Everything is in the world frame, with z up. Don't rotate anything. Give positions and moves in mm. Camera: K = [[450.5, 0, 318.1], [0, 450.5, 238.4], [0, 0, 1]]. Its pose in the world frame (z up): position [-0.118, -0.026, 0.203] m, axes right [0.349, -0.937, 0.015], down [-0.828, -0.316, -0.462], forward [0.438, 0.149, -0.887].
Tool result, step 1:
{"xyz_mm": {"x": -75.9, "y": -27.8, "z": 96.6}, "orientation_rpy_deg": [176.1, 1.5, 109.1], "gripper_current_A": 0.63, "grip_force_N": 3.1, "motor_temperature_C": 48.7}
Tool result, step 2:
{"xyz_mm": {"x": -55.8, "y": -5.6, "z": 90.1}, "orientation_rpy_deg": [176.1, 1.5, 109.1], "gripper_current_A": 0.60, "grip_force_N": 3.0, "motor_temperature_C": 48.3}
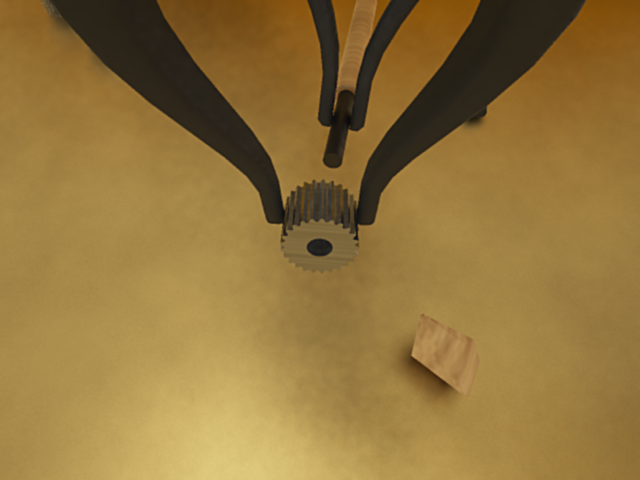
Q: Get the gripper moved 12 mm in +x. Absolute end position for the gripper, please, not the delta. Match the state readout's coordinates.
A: {"x": -43.8, "y": -5.6, "z": 90.1}
